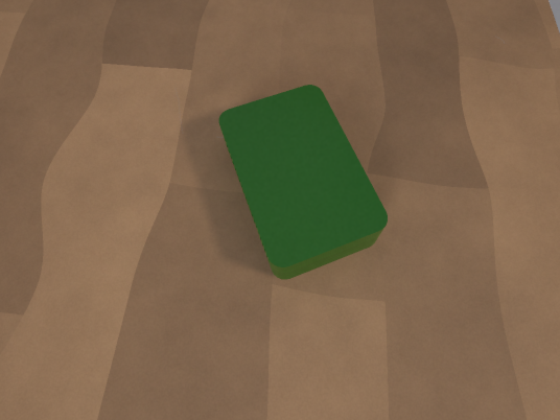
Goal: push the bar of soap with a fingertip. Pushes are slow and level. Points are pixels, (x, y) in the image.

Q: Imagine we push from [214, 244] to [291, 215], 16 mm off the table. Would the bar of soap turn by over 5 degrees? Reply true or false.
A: true
